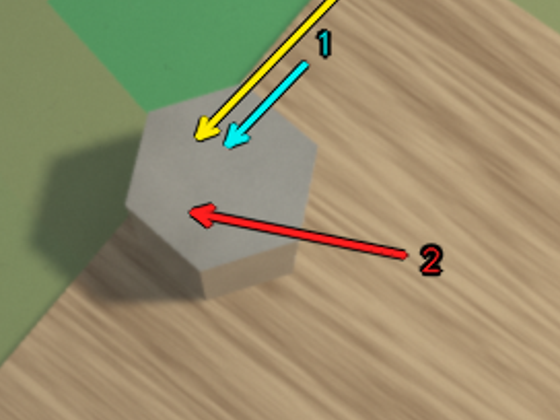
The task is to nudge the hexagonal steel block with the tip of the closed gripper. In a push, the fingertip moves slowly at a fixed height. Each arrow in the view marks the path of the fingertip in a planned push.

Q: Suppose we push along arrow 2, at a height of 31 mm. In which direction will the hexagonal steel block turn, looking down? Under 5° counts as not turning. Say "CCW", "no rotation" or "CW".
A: CW
